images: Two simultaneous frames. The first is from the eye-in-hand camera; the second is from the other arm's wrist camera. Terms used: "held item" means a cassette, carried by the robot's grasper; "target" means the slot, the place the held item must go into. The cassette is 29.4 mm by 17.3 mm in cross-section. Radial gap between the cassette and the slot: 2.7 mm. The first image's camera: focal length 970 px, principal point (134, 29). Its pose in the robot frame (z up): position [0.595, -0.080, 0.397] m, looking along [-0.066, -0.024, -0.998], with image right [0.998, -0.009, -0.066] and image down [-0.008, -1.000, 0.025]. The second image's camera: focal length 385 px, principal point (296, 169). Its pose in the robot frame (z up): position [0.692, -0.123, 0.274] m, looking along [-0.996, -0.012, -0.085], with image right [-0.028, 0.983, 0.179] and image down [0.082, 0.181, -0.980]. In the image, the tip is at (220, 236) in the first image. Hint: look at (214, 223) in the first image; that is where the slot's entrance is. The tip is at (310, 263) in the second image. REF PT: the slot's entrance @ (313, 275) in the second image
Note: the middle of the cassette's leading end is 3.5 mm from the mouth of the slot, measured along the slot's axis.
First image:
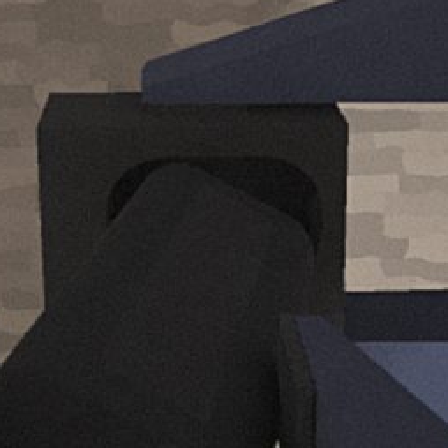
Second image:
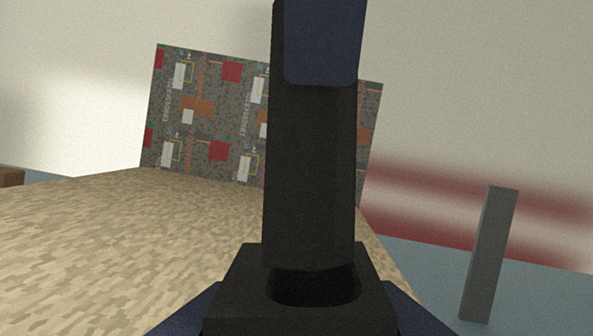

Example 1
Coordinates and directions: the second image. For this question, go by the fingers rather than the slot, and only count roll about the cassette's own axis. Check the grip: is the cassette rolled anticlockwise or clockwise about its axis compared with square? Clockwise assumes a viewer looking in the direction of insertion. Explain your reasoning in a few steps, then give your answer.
Across its tip, its midline runs from (281, 260) to (340, 266)
Square in the fingers, that would run from (277, 261) to (342, 264)
So it's rolled about 25° clockwise
=> clockwise

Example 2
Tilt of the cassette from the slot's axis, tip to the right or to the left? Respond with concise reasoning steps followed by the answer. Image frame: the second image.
Tip at (310, 263)
30 mm back along its center line: (313, 144)
If it were straight, that would be at (307, 143)
The difference has a component of 6.3 px to the right
At about 4.0 px/mm, that's 6.3 / 4.0 = 1.6 mm
Its tail end leans asin(1.6 / 30) = 3° that way, so its tip points to the left
=> left

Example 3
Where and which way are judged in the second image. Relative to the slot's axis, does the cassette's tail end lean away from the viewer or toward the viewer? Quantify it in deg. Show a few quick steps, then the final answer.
If it were straight, the cassette would be seen about 70° from end-on
It's seen about 83° from end-on
Its tail end leans 83 - 70 = 13° away from the viewer, so its tip points toward the viewer
=> 13° away

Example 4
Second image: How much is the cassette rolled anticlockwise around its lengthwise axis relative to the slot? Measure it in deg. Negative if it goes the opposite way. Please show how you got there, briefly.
Across its tip, its midline runs from (281, 260) to (340, 266)
Matched to the slot, that would run from (277, 261) to (342, 264)
So it's rolled about 25° clockwise
=> -25

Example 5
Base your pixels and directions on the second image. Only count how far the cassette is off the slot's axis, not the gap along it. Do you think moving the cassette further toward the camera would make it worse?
Yes

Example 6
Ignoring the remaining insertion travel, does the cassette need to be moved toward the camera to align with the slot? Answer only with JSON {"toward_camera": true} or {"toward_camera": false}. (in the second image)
{"toward_camera": false}
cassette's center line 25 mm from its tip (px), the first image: (188, 307)
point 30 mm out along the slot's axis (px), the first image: (226, 319)
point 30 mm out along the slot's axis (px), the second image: (310, 157)
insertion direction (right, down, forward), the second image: [0.02, 0.99, 0.12]
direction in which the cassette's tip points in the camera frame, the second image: [-0.04, 0.99, -0.11]
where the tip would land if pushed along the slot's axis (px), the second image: (310, 276)
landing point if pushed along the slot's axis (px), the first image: (219, 227)
